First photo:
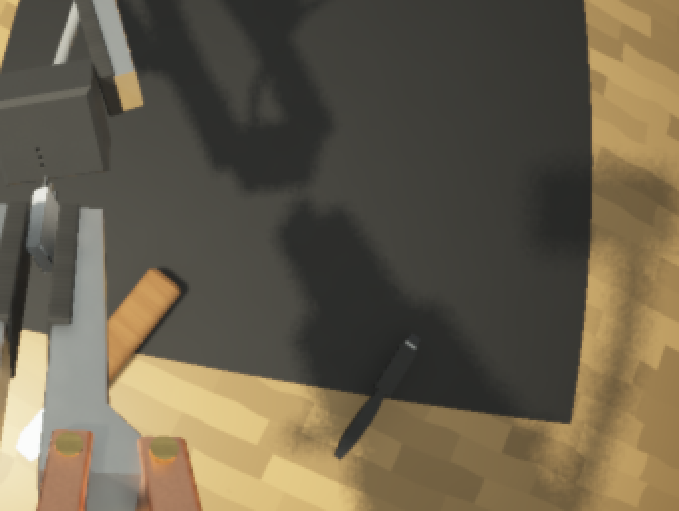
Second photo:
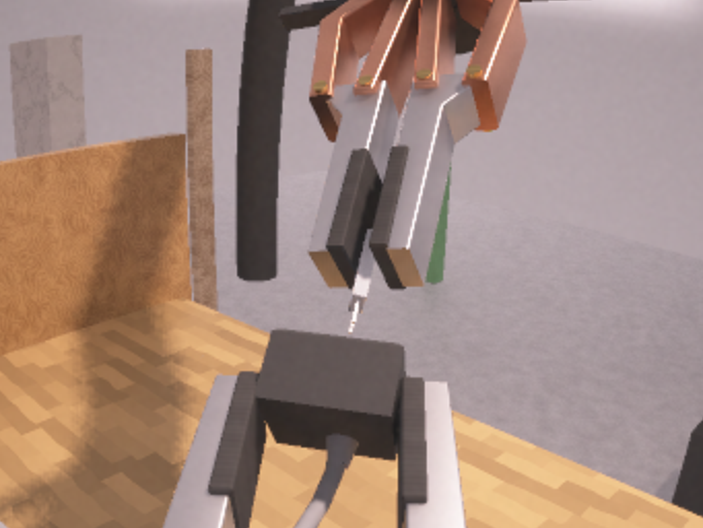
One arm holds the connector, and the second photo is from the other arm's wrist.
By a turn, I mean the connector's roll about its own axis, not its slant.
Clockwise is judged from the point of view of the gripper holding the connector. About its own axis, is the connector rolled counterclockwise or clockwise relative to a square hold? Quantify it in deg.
counterclockwise, 26°
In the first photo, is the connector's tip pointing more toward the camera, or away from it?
away
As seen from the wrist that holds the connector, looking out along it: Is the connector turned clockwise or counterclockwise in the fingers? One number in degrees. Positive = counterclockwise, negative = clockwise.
26
